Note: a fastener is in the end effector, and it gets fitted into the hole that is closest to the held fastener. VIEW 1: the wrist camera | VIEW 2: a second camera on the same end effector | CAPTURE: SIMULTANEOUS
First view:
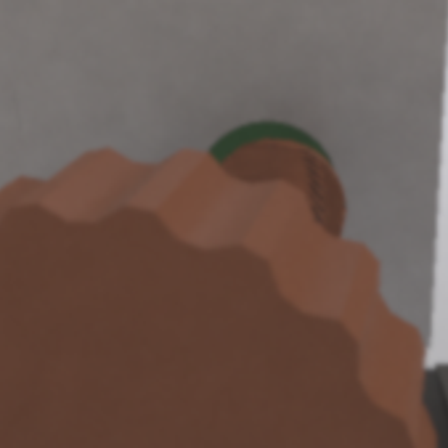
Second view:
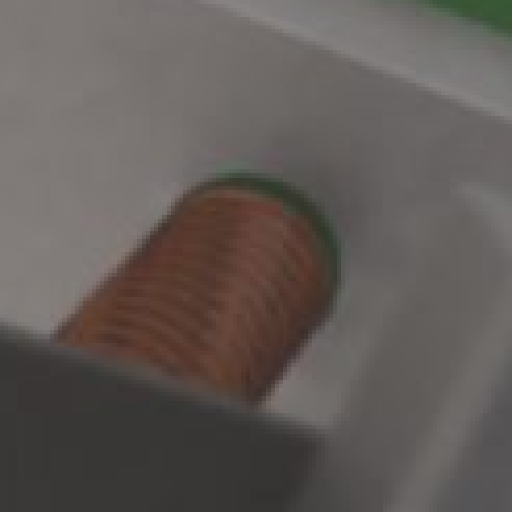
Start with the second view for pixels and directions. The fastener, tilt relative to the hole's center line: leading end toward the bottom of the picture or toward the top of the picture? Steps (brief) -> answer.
Leading end at [240, 273]
10 mm back along its center line: [197, 324]
If it were straight, that would be at [207, 306]
The difference has a component of 20.4 px toward the bottom of the picture
At about 12.12 px/mm, that's 20.4 / 12.12 = 1.7 mm
Its back end leans asin(1.7 / 10) = 10° that way, so its leading end points toward the top of the picture
=> Up
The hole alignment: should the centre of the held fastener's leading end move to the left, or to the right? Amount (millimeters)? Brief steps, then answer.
Leading end at [240, 273], hole at [244, 268]
Gap along the axis ≈ 5.0 mm
Pushed straight in, it lands at [255, 258]
Its miss has a component of 9.8 px to the right
Scale that way ≈ 11.73 px/mm
Offset = 9.8 / 11.73 = 0.8 mm
=> Left, 0.8 mm
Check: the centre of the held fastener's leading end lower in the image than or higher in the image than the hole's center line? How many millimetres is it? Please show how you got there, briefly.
Leading end at [240, 273], hole at [244, 268]
Gap along the axis ≈ 5.0 mm
Pushed straight in, it lands at [255, 258]
Its miss has a component of 11.1 px toward the top of the picture
Scale that way ≈ 11.39 px/mm
Offset = 11.1 / 11.39 = 1.0 mm
=> Higher, 1.0 mm
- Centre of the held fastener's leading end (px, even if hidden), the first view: [277, 206]
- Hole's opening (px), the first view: [265, 190]
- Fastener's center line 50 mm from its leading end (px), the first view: [181, 369]
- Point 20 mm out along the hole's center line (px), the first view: [271, 241]
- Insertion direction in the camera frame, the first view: [0.10, -0.34, 0.93]
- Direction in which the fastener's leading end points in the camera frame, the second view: [0.49, -0.50, 0.71]
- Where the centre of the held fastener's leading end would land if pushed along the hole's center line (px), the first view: [275, 194]
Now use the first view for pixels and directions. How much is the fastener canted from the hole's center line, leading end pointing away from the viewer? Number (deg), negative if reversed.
2
